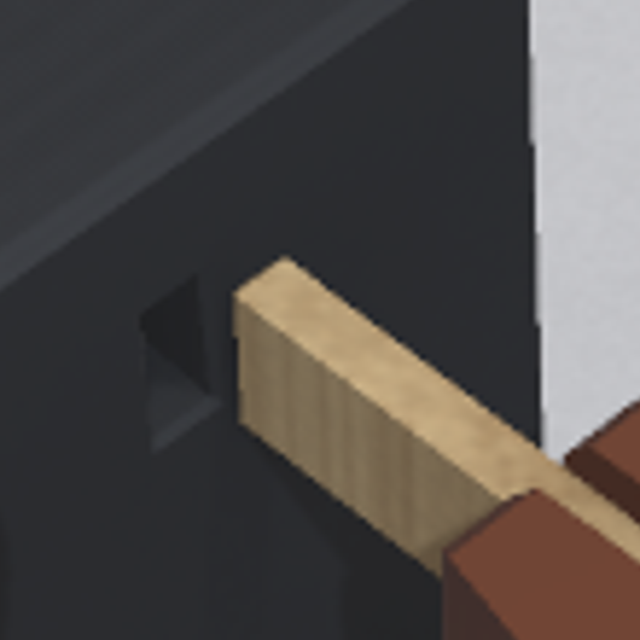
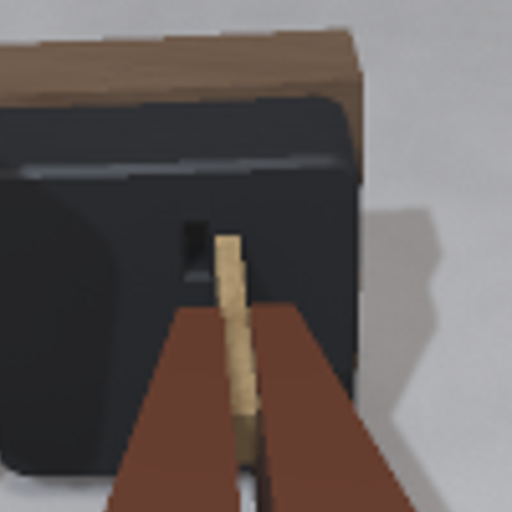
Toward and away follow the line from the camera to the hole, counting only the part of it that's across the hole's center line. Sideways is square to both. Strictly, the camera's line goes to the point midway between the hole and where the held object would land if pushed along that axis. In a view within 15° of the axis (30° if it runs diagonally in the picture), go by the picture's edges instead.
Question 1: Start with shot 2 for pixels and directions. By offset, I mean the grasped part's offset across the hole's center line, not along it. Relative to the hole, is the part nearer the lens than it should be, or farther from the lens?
Farther

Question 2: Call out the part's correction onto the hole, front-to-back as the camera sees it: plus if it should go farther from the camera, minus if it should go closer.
-1 mm

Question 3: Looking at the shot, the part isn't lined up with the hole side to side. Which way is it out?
Right

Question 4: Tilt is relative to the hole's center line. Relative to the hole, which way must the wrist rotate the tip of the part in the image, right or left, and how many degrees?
Right, 2.0 degrees

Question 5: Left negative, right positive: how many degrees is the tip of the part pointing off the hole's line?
-2.0°

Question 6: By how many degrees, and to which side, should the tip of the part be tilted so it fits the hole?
2.0° to the right
